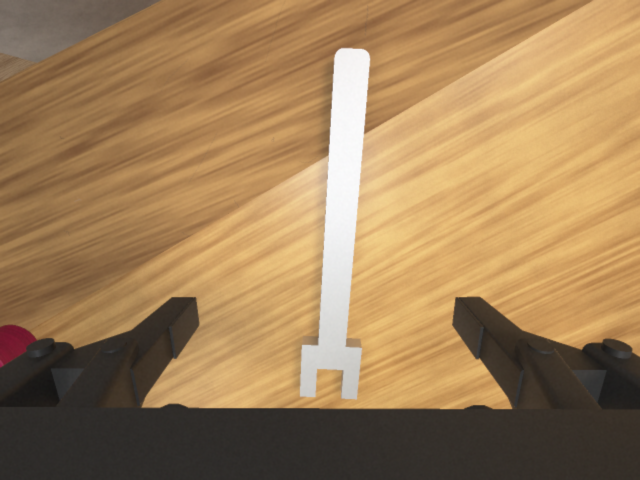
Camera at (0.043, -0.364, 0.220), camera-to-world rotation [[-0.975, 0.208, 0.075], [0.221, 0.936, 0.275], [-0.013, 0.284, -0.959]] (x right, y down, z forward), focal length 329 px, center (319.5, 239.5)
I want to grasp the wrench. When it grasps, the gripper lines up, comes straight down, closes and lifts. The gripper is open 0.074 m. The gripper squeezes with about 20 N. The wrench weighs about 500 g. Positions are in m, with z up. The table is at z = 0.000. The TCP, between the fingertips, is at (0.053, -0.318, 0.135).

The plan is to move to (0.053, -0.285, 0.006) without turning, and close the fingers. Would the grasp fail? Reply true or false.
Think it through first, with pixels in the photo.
Open fingertips: (282, 261) and (389, 261)
Their height above the table: 0.006 m
Way in: clear.
The fingers overlap it by 0.006 m from their tips.
Width at the pads: 0.020 m
Once gripped, the pads press on it head-on.
Weight: about 500 g
Center of mass: (337, 263), 0.002 m horizontally from the middle of where it's gripped
The pads can hold that.
Answer: false

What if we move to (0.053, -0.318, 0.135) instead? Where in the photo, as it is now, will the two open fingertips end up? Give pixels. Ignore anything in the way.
(197, 310) and (453, 310)

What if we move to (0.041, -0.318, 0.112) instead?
(253, 273) and (463, 272)

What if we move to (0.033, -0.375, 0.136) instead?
(198, 83) and (517, 80)

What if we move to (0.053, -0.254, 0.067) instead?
(281, 353) and (419, 353)

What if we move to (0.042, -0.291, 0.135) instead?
(260, 380) and (499, 381)

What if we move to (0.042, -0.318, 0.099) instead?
(258, 261) and (448, 260)

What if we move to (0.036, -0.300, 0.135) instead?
(270, 351) and (517, 352)

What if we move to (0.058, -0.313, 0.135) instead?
(187, 330) and (437, 330)
